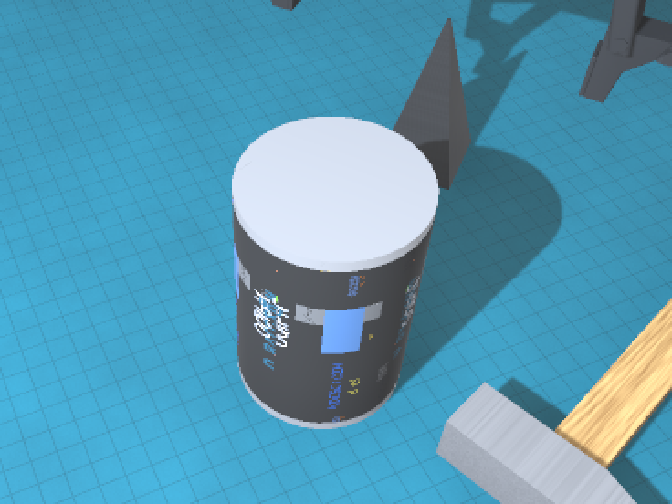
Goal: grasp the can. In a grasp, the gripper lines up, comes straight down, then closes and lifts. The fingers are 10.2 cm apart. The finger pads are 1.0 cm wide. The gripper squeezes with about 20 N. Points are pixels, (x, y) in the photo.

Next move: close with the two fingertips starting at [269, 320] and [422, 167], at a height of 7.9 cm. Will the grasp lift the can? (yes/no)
yes
